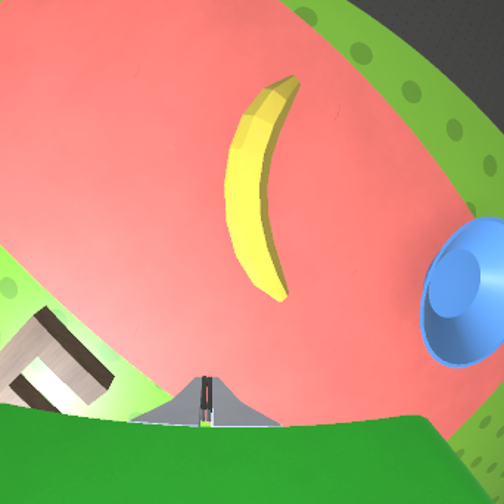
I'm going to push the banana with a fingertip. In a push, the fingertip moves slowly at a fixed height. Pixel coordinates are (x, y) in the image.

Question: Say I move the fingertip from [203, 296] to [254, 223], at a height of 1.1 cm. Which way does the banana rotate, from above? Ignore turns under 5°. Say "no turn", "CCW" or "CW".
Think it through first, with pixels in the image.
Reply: In the image, it goes mostly up.
The center of mass is at [257, 186].
The push's line passes right of the center of mass.
Pushing up, right of the center of mass, turns it counterclockwise.
Answer: CCW
